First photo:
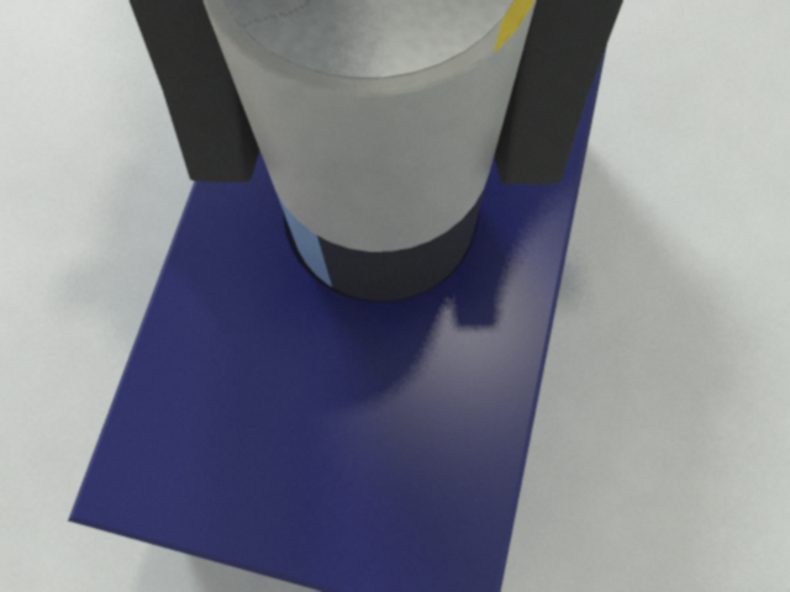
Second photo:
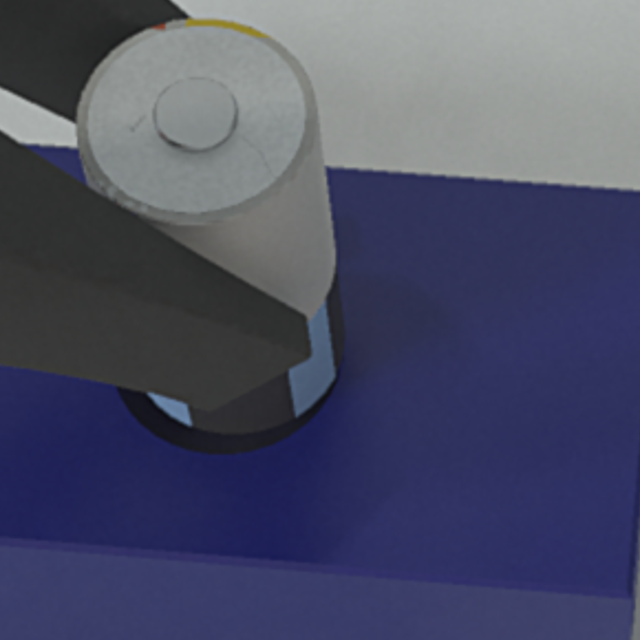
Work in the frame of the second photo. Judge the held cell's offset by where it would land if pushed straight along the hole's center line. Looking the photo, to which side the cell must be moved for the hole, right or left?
Left
